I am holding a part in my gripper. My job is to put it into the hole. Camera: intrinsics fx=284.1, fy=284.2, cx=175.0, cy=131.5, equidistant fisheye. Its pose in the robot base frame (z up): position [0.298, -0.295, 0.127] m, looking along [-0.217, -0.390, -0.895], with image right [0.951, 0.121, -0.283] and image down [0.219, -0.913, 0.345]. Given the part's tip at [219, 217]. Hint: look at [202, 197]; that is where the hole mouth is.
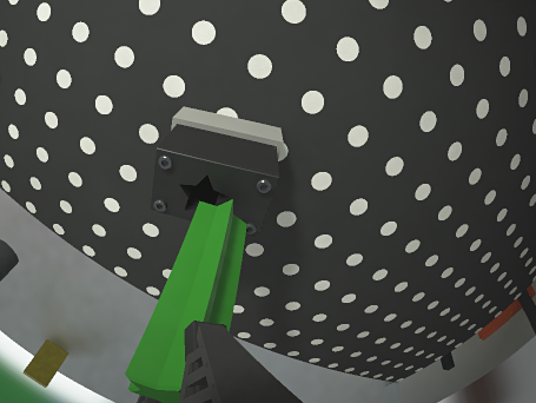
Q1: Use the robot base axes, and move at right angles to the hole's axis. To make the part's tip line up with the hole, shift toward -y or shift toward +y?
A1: +y

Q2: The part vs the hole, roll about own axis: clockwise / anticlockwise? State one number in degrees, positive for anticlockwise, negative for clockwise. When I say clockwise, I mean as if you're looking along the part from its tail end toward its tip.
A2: -15

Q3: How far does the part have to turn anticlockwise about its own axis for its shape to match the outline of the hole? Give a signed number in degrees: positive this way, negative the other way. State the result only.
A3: 15

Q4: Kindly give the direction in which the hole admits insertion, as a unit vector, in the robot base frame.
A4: [0.00, 0.00, -1.00]

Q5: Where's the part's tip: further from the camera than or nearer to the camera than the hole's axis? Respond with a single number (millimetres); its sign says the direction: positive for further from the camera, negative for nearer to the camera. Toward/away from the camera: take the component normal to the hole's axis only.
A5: 2.3

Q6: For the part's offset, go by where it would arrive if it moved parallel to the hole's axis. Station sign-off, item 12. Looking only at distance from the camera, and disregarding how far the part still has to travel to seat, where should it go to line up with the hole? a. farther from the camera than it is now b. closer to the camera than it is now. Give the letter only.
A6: b

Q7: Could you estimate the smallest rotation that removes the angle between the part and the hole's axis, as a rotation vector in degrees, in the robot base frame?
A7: [0, 0, 0]

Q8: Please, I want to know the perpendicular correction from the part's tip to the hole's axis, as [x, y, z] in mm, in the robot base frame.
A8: [-10.2, 2.8, 0.0]

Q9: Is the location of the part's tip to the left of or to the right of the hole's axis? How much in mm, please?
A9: Right, 10.4 mm

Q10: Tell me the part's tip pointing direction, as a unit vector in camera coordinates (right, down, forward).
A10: [0.28, -0.34, 0.89]

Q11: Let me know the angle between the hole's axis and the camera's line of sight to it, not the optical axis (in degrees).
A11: 35 degrees

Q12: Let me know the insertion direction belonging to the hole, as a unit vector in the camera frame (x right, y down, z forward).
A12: [0.28, -0.34, 0.89]

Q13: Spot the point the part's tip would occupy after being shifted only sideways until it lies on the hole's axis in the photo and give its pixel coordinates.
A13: [199, 207]

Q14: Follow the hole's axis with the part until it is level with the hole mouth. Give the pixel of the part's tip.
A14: [222, 207]
